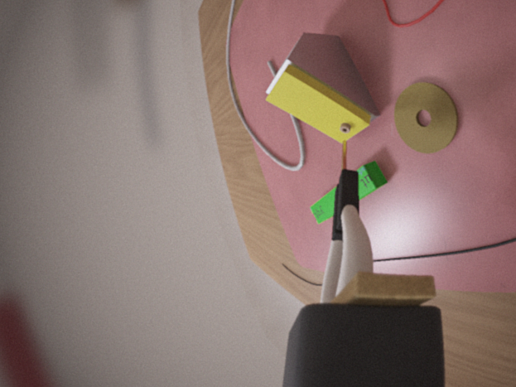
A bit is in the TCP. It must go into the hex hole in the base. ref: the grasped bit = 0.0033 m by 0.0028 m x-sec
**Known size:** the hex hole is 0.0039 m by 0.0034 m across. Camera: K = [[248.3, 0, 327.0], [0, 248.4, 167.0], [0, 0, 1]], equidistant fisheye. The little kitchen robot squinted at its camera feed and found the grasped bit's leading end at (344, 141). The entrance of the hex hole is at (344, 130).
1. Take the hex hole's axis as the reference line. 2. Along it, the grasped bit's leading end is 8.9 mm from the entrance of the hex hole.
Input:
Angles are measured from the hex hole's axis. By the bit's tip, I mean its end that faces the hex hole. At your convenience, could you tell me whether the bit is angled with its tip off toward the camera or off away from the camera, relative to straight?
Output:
Away

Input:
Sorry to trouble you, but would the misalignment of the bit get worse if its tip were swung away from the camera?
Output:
Yes

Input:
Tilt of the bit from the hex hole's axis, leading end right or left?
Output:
Left

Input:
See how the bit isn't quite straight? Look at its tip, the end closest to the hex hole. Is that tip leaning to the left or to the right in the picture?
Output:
Left

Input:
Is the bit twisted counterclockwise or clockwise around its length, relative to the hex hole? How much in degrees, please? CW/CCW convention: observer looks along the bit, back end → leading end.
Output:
Hard to tell from this view: probably between 66° clockwise and 17° counterclockwise. A closer look or another angle would help.

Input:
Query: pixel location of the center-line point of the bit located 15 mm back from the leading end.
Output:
(344, 156)

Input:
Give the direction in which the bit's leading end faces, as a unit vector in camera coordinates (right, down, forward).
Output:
[0.07, -0.72, 0.69]

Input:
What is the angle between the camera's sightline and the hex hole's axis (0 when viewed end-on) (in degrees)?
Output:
52

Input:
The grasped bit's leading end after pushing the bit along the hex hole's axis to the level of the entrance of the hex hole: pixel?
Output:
(347, 131)

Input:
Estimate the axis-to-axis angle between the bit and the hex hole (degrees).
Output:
17
